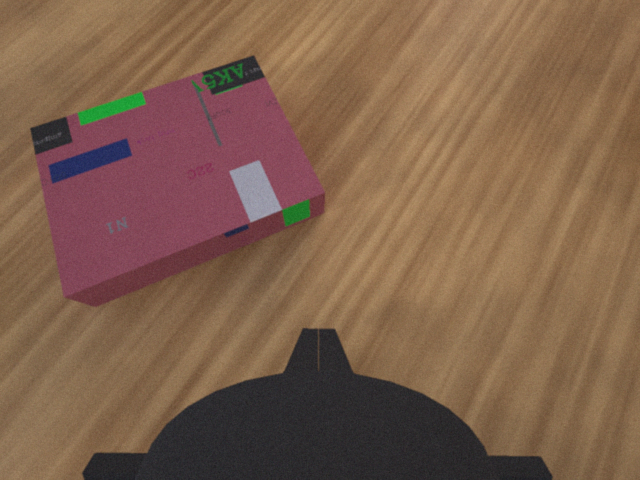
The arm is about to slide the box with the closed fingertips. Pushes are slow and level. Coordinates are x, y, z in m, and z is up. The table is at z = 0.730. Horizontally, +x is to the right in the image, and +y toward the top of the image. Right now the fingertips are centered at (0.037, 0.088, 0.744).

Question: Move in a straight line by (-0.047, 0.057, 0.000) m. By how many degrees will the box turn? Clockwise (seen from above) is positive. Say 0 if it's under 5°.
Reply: 0

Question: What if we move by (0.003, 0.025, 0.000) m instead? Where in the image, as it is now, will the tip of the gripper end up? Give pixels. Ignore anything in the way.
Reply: (325, 274)

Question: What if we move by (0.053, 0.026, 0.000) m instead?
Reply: (440, 271)

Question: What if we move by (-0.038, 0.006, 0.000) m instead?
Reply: (227, 318)

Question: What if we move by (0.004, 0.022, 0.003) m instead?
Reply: (329, 278)

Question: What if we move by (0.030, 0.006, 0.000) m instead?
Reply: (390, 318)
